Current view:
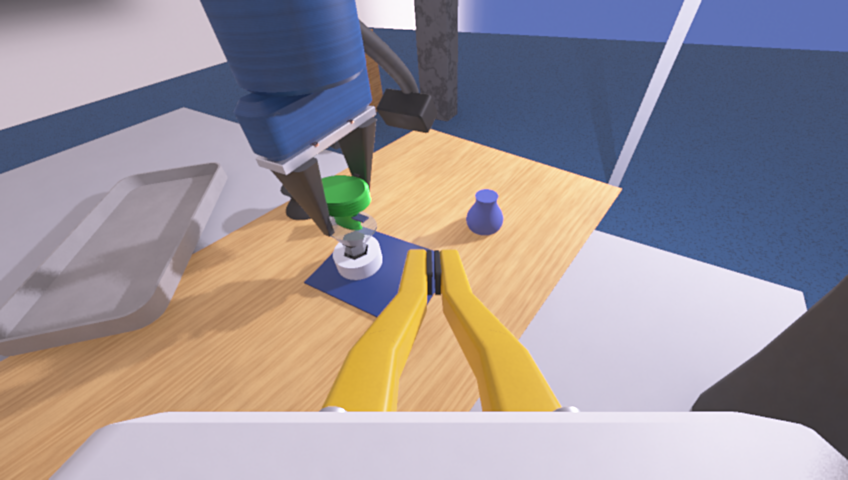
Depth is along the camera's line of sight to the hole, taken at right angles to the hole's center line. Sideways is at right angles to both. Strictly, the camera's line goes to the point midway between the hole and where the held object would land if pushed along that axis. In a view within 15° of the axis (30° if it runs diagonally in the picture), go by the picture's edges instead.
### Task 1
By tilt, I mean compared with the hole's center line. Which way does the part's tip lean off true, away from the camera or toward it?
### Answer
Toward
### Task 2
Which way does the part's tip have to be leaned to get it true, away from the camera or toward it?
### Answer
Away
